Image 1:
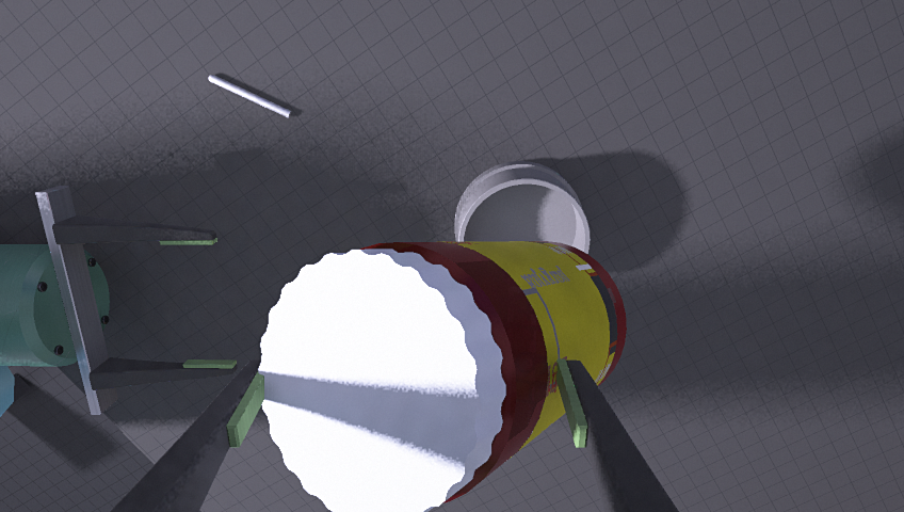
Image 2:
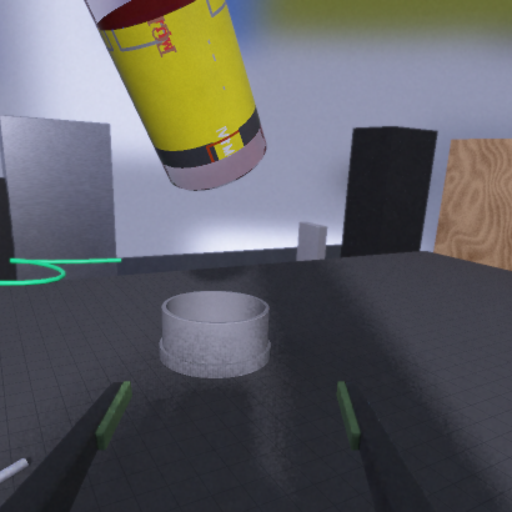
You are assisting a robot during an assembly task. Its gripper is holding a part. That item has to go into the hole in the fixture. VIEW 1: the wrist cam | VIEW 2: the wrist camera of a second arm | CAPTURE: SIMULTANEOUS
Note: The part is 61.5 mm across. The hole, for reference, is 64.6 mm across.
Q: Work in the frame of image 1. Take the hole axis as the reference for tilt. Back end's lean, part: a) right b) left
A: b
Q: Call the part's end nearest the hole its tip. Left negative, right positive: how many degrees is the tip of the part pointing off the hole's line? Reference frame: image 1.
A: 21°
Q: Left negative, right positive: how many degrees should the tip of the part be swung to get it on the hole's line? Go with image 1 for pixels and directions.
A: -21°
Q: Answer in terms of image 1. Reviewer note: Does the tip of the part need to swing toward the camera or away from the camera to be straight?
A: The tip needs to swing 27° toward the camera.
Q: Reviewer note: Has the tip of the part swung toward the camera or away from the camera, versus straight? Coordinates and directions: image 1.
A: The tip has swung 27° away from the camera.
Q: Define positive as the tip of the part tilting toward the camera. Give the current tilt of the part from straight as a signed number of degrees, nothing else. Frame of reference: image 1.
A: -27
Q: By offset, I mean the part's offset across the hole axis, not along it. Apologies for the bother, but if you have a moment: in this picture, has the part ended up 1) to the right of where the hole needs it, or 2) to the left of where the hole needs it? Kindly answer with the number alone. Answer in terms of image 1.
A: 2
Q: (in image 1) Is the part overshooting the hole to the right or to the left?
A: left
